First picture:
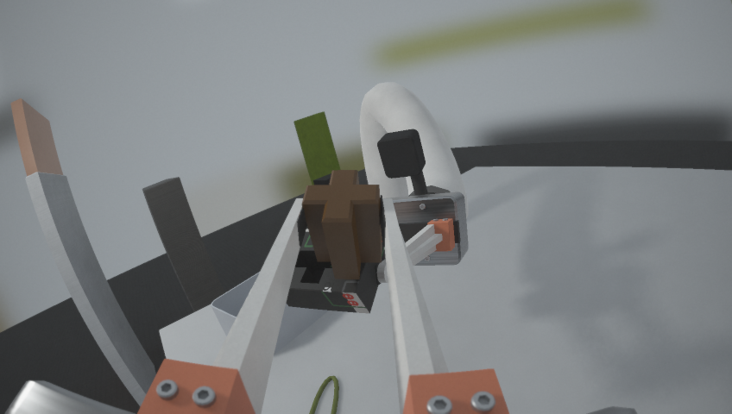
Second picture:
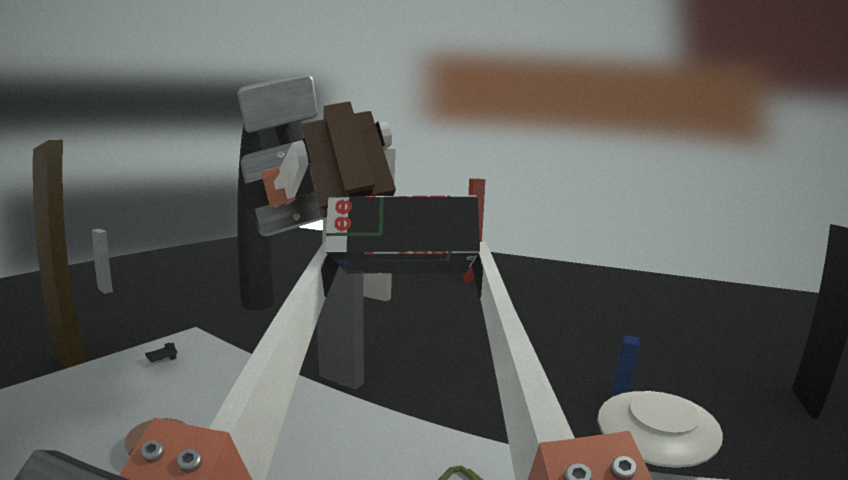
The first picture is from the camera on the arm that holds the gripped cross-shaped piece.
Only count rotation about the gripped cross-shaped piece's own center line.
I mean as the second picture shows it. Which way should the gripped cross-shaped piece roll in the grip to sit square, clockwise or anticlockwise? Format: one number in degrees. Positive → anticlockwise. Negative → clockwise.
-4

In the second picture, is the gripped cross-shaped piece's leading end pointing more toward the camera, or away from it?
Toward
